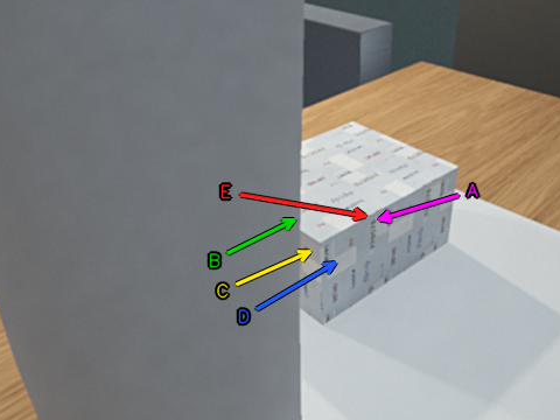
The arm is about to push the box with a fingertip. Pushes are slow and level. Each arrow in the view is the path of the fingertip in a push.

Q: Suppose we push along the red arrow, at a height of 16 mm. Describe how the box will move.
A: It slides, and turns clockwise by about 20° (seen from above).
